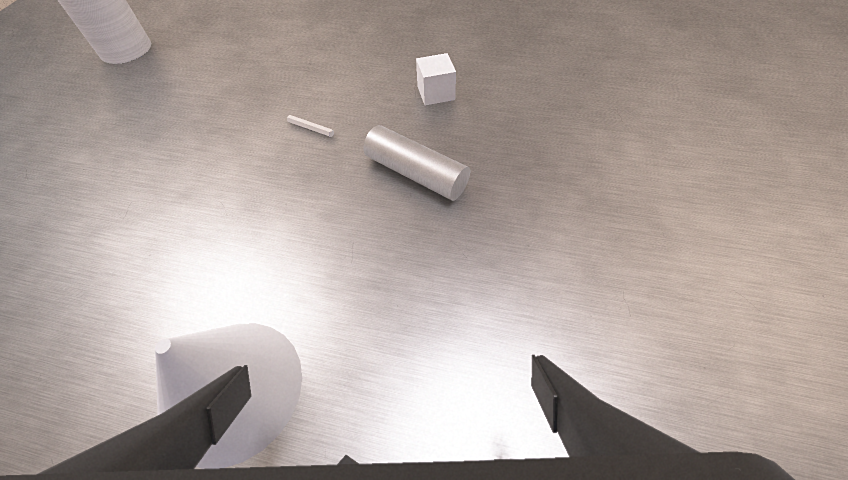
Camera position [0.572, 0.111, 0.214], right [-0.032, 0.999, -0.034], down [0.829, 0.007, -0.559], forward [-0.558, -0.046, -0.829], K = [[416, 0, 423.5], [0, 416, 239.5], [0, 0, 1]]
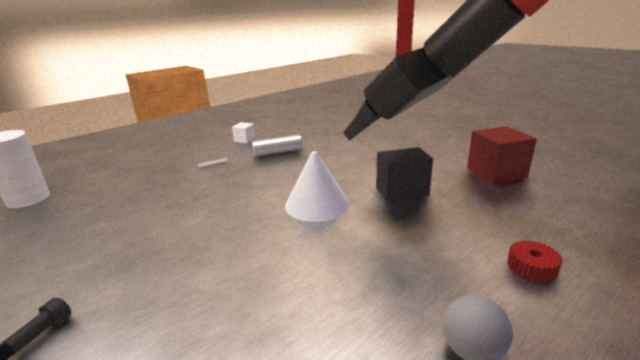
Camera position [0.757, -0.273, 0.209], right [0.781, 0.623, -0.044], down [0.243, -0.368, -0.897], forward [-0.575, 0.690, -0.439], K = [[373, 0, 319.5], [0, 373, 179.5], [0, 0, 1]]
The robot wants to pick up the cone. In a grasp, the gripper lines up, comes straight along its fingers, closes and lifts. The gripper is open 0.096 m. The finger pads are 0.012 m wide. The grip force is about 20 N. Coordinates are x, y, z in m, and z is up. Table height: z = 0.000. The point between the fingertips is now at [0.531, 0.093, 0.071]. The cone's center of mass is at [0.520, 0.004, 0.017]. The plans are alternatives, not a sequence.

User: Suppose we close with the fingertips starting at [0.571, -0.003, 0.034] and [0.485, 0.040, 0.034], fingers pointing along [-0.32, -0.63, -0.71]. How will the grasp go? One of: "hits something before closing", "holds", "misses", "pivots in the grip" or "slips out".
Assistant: slips out

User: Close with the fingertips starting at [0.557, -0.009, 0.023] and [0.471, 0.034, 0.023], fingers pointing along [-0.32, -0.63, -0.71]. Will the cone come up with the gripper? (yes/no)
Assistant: no

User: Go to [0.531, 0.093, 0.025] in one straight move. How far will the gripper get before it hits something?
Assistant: All the way

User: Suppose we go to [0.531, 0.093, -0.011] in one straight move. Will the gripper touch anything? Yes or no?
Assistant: Yes

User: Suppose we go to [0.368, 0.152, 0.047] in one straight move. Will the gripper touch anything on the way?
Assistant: No
